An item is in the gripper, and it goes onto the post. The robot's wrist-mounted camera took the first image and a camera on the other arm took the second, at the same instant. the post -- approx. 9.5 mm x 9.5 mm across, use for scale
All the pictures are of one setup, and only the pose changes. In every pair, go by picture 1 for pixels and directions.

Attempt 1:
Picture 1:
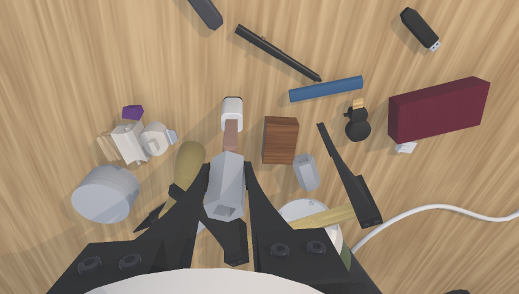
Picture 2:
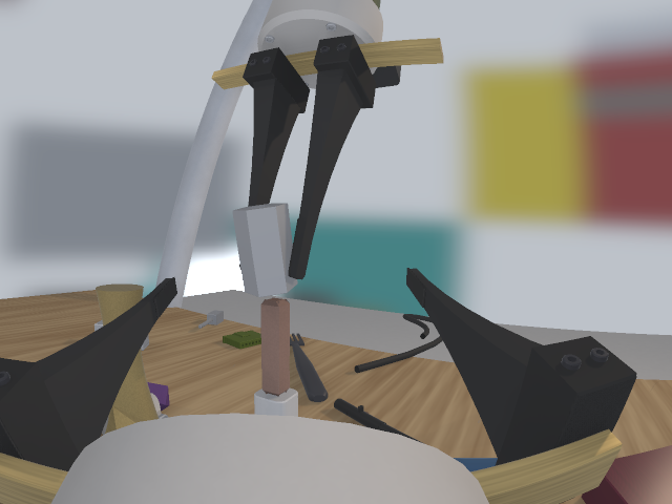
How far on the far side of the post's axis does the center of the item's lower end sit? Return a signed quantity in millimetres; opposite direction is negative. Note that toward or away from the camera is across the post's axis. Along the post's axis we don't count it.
3.1

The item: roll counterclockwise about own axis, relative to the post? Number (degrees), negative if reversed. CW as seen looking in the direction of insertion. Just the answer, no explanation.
-22

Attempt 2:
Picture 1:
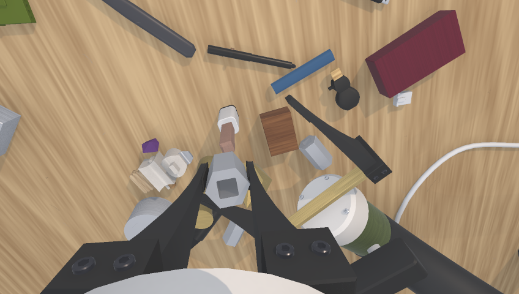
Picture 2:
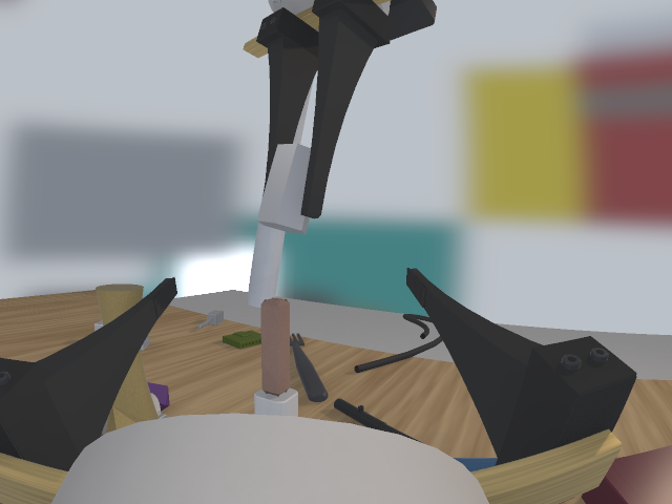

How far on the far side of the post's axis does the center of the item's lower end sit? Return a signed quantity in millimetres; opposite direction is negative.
-2.2

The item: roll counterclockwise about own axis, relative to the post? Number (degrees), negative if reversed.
-10
